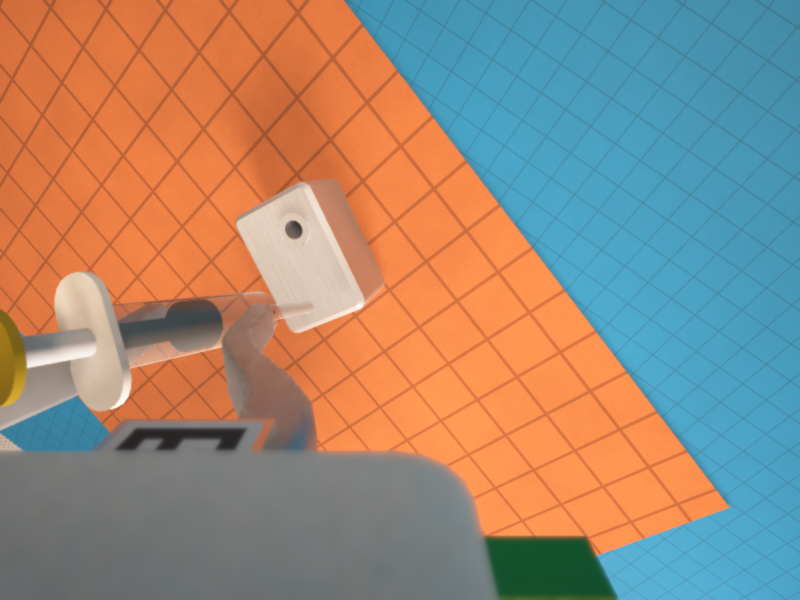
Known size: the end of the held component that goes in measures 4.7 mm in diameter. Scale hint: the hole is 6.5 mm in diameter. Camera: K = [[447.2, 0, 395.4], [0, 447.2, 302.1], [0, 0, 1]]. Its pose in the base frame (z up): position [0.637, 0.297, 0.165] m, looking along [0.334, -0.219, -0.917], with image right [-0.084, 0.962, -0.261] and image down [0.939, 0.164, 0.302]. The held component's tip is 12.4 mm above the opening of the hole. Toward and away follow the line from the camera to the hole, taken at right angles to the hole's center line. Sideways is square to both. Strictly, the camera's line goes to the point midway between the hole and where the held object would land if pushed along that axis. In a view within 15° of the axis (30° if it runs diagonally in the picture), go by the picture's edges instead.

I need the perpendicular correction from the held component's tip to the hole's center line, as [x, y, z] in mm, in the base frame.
[-21.5, -12.0, 0.0]
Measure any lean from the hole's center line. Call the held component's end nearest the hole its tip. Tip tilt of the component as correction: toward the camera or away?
As correction, the tip should be tilted 2° away from the camera.
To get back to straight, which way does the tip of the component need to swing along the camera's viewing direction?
Away from the camera
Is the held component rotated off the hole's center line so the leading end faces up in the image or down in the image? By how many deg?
15 degrees down
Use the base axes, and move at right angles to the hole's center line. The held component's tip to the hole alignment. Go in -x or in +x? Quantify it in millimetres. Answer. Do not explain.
21.5 mm -x
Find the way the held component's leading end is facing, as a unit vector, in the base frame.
[0.19, 0.17, -0.97]
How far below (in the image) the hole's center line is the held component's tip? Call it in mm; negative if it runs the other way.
24.6
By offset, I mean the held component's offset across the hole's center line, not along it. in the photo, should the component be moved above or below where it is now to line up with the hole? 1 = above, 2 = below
1
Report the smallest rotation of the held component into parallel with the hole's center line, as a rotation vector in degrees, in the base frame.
[-10, 11, 0]
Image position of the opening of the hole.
[293, 229]
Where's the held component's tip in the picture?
[308, 306]
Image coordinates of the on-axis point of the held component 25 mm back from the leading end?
[256, 315]
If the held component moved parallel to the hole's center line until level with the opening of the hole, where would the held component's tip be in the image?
[324, 295]
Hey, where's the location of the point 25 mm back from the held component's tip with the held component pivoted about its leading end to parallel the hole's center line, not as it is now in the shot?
[268, 335]
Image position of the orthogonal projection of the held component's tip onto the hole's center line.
[275, 236]
